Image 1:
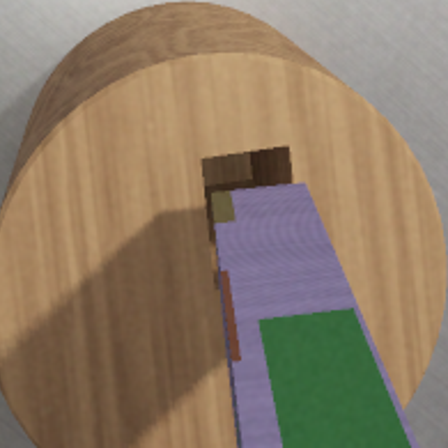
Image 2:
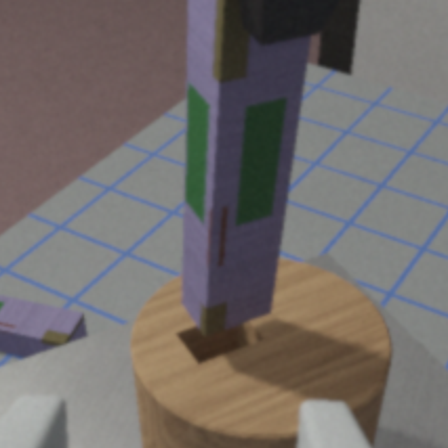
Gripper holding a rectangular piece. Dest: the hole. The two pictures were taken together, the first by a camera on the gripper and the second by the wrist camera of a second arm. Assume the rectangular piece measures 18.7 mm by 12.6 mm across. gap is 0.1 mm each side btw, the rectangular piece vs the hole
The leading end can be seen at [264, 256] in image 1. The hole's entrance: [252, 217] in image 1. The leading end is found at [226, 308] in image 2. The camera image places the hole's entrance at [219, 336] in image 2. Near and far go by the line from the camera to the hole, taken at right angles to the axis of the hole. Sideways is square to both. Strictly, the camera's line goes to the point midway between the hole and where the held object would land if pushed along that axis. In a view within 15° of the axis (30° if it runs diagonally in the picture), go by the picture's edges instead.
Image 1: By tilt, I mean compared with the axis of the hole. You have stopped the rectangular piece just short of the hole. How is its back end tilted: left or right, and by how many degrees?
Left, 4.8°

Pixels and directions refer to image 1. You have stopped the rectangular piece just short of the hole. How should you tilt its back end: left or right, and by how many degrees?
Right, 4.8°
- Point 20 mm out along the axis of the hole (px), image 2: [219, 275]

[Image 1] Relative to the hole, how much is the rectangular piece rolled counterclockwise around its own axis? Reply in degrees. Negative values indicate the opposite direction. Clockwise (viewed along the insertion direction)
-0.7
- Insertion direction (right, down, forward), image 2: [-0.03, 0.68, 0.73]
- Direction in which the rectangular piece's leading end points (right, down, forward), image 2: [-0.09, 0.63, 0.77]
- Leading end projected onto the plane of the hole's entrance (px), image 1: [252, 230]
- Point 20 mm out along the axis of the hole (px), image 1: [281, 281]
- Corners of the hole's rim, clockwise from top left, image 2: [175, 333], [239, 309], [264, 339], [198, 364]
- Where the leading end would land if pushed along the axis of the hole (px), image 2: [226, 334]

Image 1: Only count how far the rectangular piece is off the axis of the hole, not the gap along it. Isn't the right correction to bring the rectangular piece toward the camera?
Yes

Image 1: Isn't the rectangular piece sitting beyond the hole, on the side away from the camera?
Yes
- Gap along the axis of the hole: 9 mm
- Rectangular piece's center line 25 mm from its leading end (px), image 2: [232, 230]

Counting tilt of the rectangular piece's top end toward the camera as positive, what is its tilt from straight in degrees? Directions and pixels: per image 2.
3.6°

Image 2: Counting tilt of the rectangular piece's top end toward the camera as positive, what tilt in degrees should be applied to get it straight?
-3.6°
